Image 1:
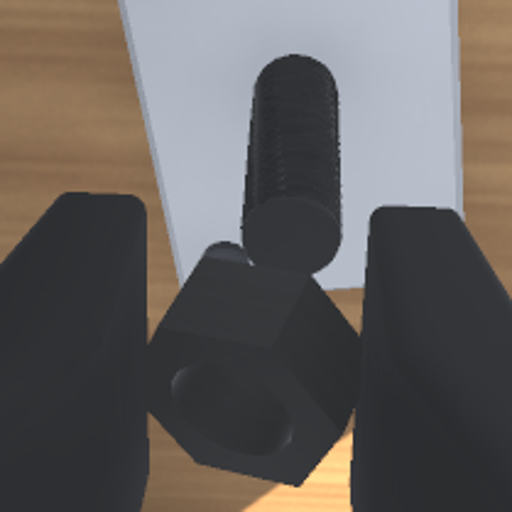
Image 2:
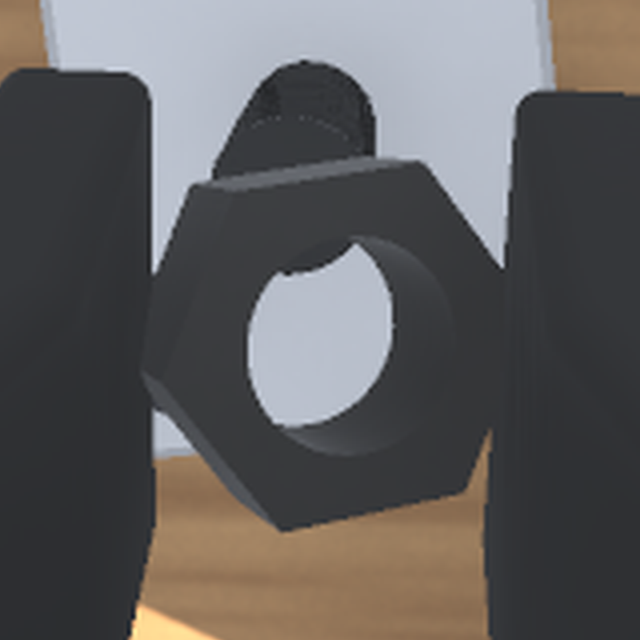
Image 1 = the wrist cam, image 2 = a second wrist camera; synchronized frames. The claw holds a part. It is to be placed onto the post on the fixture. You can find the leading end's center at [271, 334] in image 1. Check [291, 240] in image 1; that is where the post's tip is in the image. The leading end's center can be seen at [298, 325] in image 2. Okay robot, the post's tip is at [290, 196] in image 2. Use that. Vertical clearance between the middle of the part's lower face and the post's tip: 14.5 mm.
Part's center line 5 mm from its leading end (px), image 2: [337, 340]
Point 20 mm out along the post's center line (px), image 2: [264, 293]
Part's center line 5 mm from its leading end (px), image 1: [242, 389]

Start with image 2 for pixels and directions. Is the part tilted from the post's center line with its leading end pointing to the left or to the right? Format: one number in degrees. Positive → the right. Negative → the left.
-20

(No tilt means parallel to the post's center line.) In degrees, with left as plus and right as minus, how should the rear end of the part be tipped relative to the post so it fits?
+20°
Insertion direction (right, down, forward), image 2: [0.01, -0.20, 0.98]
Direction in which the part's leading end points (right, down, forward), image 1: [0.37, -0.67, 0.65]
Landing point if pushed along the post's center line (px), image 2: [311, 250]
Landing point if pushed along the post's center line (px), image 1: [277, 211]

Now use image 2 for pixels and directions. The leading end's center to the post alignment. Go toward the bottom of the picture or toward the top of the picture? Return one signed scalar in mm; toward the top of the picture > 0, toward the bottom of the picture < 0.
3

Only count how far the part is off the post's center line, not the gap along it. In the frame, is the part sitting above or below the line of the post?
Below

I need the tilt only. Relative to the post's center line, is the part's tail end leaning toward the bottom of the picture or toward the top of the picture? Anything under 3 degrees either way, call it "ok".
Up

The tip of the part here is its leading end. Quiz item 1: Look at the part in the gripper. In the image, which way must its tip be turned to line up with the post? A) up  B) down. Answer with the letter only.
A
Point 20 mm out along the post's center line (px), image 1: [285, 423]

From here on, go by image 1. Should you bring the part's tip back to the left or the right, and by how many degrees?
The left, 20°

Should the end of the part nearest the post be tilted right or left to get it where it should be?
left

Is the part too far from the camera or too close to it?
Too close to the camera, by 3 mm.

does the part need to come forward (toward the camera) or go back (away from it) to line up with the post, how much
back, 3 mm
